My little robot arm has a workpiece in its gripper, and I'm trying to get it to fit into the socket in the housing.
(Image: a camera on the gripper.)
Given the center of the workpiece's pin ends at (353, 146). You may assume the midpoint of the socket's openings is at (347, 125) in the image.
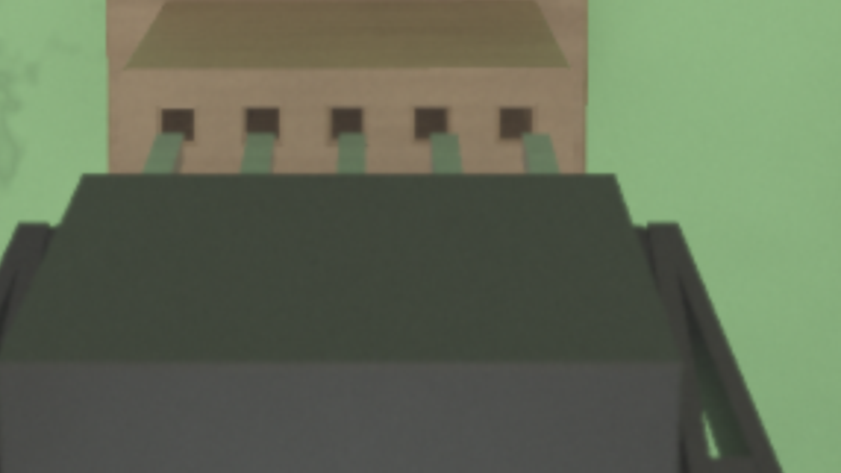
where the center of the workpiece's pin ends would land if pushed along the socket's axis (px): (354, 112)
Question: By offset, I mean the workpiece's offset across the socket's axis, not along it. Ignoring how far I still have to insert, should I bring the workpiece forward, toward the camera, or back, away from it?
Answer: I should bring it back.
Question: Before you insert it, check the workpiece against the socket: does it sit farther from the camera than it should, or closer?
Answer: Closer
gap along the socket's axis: 8.7 mm
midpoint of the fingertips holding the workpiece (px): (348, 238)
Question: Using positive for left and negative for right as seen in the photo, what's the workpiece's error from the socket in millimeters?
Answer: -0.6 mm
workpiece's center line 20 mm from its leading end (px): (346, 277)
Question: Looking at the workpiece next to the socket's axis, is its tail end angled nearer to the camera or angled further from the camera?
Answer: further
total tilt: 7 degrees
